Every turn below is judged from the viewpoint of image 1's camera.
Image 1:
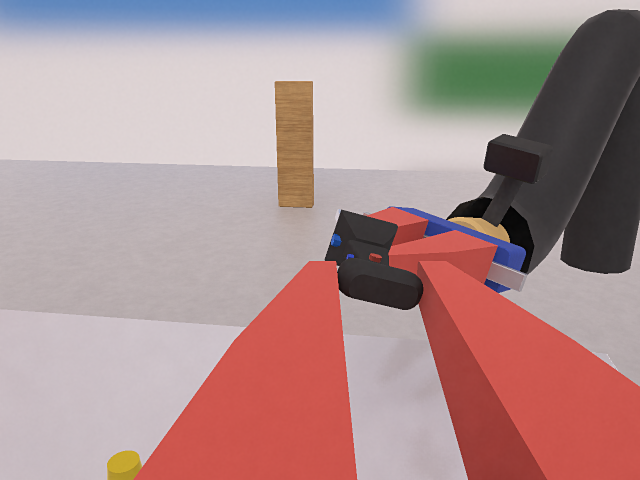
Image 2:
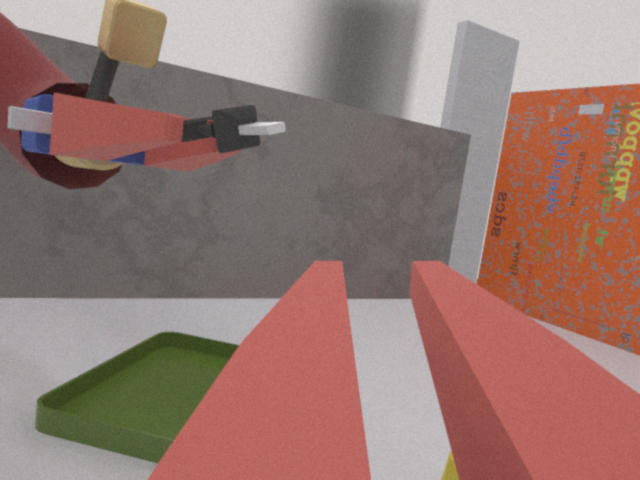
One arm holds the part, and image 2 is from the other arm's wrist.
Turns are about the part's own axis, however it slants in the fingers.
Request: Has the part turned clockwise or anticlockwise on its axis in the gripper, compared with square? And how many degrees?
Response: Clockwise, 17°
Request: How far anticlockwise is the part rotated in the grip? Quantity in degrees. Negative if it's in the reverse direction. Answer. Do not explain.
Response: -17
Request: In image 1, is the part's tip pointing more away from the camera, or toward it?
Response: Away
